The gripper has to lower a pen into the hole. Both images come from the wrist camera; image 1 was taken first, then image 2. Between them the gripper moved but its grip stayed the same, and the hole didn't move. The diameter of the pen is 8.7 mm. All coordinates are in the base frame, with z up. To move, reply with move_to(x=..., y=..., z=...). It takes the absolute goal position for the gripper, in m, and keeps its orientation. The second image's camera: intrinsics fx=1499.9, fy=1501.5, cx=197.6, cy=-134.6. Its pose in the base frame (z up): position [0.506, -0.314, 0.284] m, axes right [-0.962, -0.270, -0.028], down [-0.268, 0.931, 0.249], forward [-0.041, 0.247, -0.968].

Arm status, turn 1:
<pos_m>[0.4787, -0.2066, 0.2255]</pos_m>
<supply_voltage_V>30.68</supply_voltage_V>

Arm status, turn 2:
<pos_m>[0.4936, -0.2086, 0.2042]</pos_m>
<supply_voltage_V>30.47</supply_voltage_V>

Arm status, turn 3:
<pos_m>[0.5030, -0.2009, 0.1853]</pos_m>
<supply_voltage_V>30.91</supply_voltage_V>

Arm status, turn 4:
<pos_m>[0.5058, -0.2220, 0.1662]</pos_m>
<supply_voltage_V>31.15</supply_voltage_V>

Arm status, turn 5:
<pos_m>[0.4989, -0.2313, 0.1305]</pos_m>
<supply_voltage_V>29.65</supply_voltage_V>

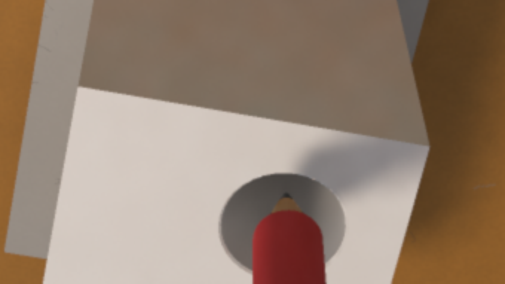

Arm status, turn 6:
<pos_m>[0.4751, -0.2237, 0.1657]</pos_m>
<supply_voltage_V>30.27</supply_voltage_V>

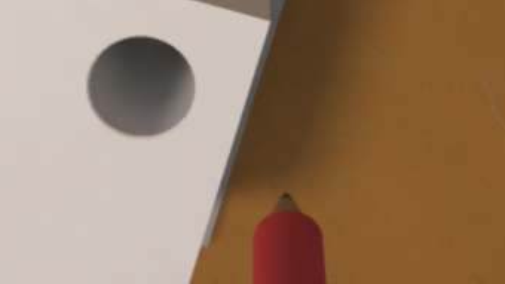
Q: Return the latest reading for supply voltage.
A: 30.27 V
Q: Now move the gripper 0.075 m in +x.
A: move_to(x=0.5501, y=-0.2237, z=0.1657)
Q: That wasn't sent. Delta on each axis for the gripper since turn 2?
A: [-0.0185, -0.0151, -0.0385]
